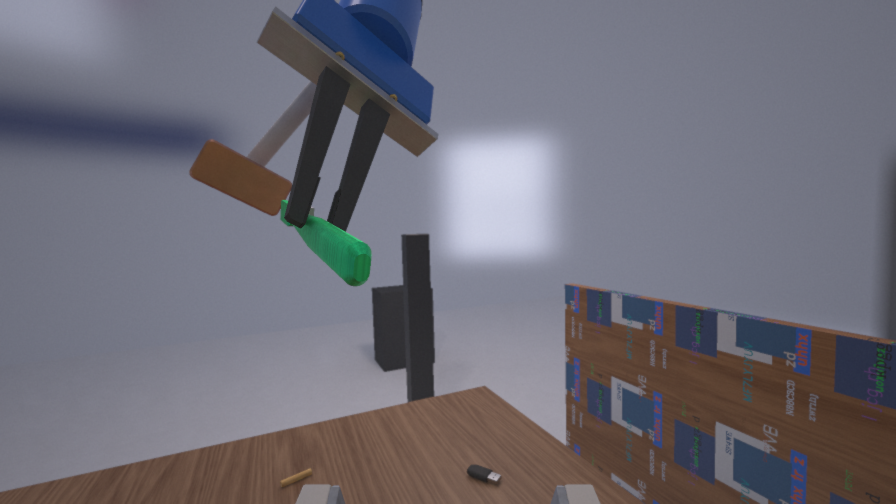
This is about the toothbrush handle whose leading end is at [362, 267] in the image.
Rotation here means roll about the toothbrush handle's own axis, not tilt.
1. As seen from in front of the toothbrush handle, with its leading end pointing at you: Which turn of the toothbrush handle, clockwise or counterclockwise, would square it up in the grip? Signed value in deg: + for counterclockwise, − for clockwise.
-24.2

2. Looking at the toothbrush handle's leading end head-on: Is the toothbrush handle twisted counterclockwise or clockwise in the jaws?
Counterclockwise

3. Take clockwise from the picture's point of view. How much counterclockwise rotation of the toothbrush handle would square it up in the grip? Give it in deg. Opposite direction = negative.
-24.2

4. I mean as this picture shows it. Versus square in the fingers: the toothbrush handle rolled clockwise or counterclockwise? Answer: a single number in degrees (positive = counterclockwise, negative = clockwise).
+24.2

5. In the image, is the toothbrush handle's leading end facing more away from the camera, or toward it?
Toward
